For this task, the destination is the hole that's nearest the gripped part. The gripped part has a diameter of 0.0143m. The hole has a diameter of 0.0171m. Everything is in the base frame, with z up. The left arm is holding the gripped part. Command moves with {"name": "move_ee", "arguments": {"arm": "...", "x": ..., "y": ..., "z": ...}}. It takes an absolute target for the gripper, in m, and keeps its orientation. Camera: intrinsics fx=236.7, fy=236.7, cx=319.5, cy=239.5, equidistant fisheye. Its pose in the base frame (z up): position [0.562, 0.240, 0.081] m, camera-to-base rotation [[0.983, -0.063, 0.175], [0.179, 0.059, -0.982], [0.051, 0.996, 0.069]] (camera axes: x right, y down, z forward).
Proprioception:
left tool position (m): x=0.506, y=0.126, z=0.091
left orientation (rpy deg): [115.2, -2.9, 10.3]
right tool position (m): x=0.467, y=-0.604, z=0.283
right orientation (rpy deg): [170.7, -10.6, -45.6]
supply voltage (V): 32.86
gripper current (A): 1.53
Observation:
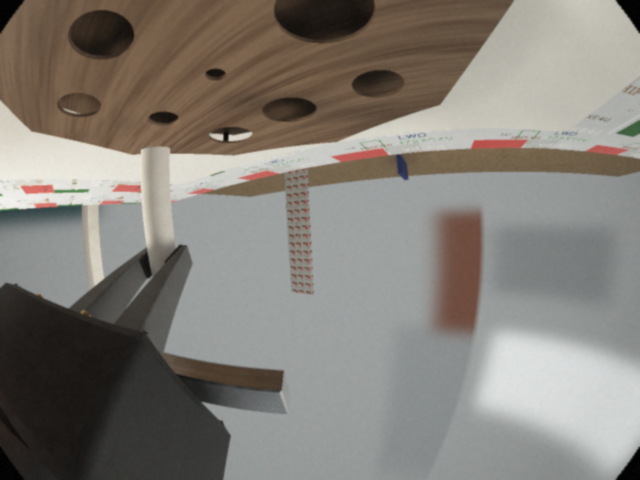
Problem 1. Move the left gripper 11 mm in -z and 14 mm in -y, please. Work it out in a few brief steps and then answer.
Now at x=0.506, y=0.126, z=0.091
Move by x=0.000, y=-0.014, z=-0.011
x: 0.506 + 0.000 = 0.506
y: 0.126 - 0.014 = 0.112
z: 0.091 - 0.011 = 0.080
So: {"name": "move_ee", "arguments": {"arm": "left", "x": 0.506, "y": 0.112, "z": 0.080}}
